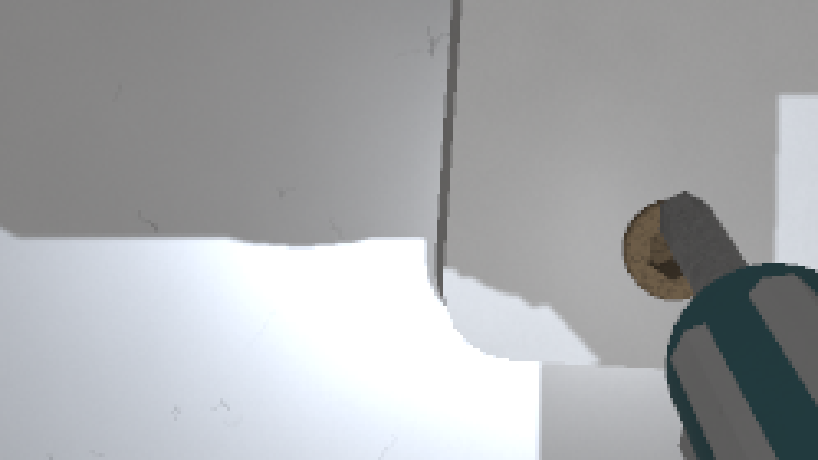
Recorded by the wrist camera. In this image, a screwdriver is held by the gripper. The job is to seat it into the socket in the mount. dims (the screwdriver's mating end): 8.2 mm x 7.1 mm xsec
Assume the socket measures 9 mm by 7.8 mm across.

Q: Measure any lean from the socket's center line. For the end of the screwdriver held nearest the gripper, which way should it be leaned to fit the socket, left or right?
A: right
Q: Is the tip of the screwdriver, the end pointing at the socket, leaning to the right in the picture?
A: Yes
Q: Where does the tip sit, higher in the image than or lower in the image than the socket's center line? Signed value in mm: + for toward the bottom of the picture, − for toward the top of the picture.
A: -6.8
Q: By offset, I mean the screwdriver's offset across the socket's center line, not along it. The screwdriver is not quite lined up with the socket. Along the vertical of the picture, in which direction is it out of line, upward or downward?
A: Upward
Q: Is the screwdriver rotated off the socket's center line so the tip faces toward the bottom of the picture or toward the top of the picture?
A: up
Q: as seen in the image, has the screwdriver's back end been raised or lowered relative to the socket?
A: it's been lowered.
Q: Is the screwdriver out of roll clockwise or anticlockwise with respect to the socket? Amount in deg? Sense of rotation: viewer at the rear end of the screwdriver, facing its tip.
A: anticlockwise, 3°
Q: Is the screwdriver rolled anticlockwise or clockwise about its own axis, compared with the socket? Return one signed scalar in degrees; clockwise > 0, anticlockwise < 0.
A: -3
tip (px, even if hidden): [683, 215]
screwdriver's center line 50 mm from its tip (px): [770, 362]
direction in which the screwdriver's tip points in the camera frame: [0.02, -0.14, 0.99]
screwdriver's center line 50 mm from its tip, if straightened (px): [792, 311]
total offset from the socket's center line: 6.8 mm
